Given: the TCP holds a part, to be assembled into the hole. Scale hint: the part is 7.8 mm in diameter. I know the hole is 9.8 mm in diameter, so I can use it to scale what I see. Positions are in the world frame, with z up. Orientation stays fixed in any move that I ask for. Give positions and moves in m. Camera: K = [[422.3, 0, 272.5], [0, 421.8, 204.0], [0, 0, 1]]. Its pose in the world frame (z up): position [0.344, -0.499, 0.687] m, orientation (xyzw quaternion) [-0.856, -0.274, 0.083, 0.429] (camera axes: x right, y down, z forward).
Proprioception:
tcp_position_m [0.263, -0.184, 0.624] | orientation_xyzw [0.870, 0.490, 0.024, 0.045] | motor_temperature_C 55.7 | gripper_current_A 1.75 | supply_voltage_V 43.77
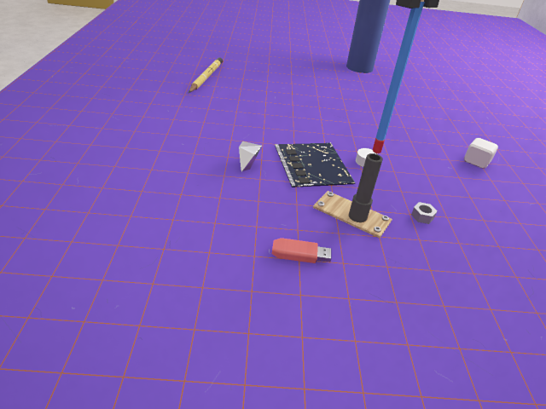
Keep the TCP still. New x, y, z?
[0.263, -0.184, 0.624]
